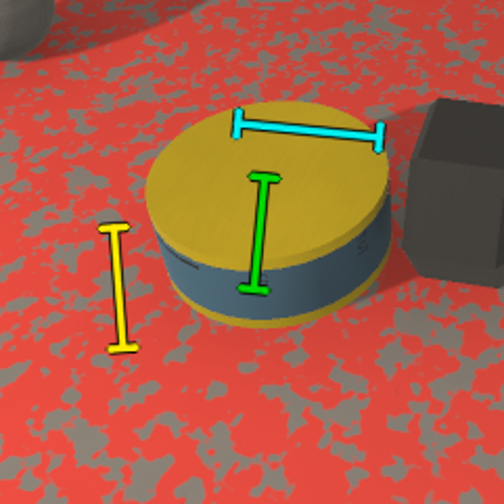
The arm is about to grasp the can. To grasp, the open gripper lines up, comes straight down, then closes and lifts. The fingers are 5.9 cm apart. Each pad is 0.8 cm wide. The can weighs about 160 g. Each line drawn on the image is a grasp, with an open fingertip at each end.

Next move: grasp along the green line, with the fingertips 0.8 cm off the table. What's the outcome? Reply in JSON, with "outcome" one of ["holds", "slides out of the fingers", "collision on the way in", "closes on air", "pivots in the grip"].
{"outcome": "collision on the way in"}
